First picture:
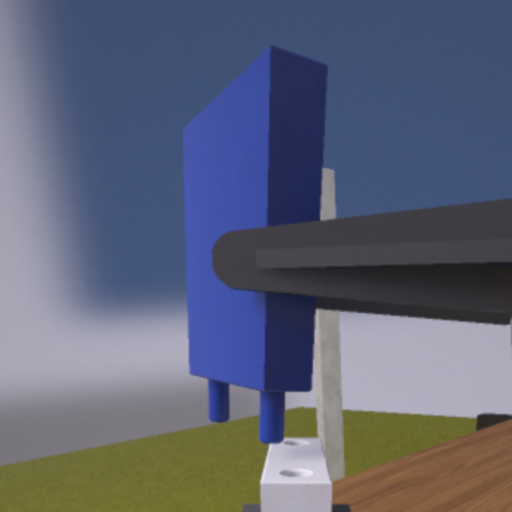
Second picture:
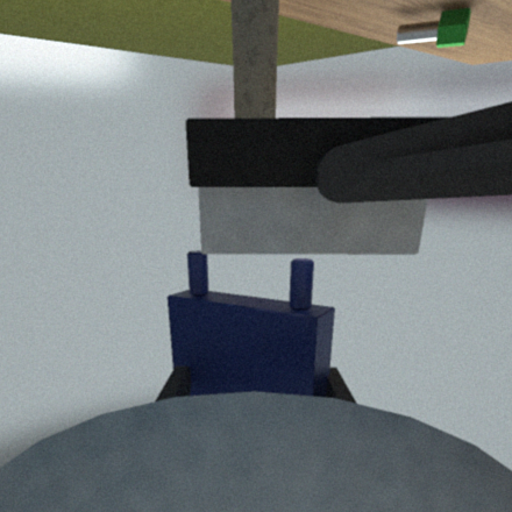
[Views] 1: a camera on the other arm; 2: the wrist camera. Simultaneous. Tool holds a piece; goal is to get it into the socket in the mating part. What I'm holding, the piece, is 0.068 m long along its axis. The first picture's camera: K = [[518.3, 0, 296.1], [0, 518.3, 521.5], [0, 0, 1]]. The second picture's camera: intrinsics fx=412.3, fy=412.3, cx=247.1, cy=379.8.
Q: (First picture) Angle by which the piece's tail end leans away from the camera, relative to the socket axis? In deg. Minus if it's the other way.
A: 0
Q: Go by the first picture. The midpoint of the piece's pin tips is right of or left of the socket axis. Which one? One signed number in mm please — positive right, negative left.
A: -12.6
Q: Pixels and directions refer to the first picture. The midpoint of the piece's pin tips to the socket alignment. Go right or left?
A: Right
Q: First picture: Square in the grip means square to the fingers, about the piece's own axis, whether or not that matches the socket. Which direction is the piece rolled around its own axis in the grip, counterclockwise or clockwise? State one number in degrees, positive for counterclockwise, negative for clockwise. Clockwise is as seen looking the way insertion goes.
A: 30
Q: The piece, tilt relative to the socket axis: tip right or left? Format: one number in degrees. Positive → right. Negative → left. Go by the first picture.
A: -2
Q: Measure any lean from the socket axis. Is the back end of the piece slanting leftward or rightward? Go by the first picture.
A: It slants rightward.
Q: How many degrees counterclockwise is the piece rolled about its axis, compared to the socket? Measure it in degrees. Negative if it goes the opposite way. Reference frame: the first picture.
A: 30
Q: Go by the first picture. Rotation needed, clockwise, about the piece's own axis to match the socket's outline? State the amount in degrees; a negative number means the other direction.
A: 30
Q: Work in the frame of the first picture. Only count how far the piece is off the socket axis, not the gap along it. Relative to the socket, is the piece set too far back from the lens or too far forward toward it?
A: Too far back from the lens, 14.3 mm.
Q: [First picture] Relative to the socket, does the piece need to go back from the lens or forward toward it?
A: Forward toward the lens, 14.3 mm.
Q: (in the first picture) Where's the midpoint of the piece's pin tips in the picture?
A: (242, 430)
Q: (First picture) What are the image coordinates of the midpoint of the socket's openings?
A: (296, 455)
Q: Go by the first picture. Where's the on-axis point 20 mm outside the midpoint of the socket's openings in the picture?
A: (296, 364)
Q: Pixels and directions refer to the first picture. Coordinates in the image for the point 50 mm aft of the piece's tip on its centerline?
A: (243, 200)
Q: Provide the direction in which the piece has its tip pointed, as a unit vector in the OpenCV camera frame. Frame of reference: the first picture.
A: [-0.04, 0.94, 0.33]
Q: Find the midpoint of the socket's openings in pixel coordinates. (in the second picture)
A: (305, 249)
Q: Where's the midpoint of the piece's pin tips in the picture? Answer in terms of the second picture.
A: (246, 255)
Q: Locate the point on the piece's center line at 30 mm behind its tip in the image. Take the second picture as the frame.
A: (246, 364)
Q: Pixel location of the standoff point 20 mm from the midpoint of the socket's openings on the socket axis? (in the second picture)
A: (300, 334)
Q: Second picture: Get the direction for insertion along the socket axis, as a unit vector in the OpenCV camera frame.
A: [0.00, -0.90, -0.45]
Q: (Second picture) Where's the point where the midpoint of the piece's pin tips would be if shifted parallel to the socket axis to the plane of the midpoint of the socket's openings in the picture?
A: (246, 241)
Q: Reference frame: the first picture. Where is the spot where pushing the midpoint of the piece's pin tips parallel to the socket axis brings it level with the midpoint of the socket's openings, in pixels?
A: (243, 444)
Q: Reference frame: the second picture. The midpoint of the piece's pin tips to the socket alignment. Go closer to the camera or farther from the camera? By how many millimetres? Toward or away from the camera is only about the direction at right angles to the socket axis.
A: Closer, 12.8 mm
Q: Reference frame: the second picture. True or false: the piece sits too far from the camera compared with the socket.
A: True
